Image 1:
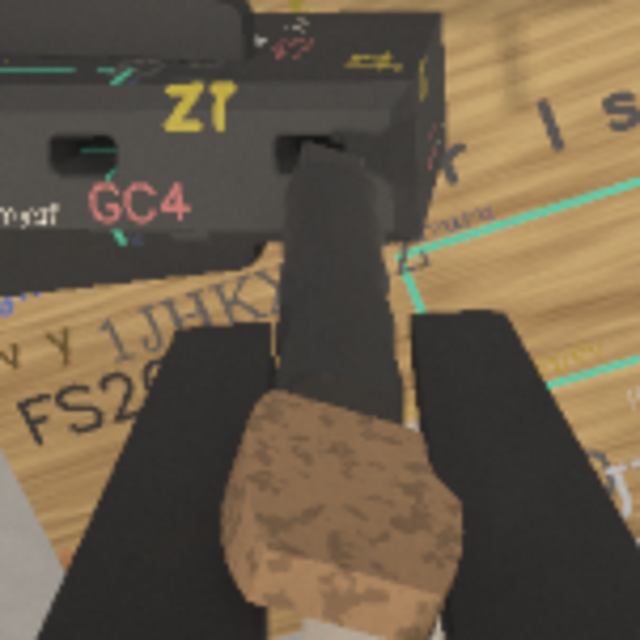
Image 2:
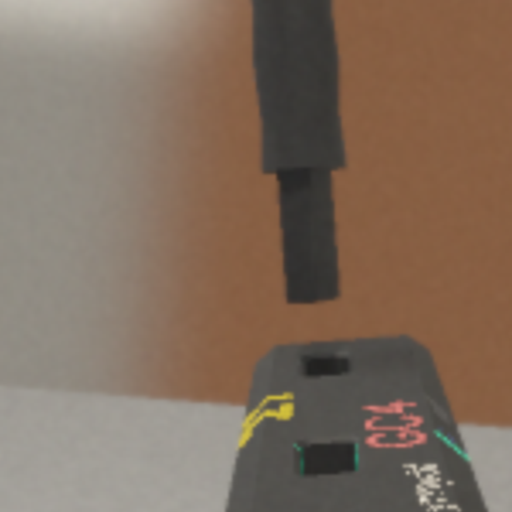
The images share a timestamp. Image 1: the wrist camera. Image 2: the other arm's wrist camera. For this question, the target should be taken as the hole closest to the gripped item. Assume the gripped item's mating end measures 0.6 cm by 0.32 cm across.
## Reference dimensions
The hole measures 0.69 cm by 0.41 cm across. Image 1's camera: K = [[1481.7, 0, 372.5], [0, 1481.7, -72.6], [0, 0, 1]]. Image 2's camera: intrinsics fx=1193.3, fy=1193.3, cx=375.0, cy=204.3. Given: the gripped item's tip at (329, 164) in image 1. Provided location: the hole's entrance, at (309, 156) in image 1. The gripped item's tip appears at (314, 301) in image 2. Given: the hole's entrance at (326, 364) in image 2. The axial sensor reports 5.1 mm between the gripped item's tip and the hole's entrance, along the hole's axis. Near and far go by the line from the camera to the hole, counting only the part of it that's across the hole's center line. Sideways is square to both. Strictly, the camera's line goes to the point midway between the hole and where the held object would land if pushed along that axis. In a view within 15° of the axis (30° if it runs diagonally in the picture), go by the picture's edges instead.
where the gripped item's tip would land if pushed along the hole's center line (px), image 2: (318, 356)
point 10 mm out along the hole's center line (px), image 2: (318, 252)
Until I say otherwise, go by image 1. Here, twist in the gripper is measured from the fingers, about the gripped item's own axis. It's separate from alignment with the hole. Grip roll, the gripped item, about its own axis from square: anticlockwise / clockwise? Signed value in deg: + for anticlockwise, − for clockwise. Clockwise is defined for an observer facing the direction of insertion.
-20.3
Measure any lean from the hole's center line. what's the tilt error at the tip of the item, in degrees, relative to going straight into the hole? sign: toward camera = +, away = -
-4.9°
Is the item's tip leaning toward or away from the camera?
It's leaning away from the camera.
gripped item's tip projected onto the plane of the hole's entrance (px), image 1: (337, 148)
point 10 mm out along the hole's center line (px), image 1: (291, 187)
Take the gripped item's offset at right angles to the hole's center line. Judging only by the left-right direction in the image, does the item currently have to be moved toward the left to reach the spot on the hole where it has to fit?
Yes
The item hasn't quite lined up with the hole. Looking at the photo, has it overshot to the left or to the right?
It has overshot to the right.
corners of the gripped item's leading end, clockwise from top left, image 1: (304, 139), (364, 157), (354, 188), (294, 170)
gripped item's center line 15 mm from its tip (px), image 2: (301, 135)
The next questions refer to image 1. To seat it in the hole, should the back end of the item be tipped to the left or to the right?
left
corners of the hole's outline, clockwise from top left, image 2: (303, 355), (348, 352), (350, 372), (302, 376)
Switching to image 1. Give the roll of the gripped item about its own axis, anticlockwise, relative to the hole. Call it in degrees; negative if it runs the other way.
-20.3
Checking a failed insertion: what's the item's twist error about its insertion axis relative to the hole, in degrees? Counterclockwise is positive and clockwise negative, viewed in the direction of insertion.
-20.3°
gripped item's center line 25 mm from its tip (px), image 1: (332, 255)
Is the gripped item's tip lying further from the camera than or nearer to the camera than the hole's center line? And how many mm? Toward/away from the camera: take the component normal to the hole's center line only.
nearer, 2.1 mm
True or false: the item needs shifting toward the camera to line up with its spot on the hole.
False
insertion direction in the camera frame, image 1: [0.13, -0.14, 0.98]
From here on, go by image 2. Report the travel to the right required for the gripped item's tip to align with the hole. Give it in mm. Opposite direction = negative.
0.7
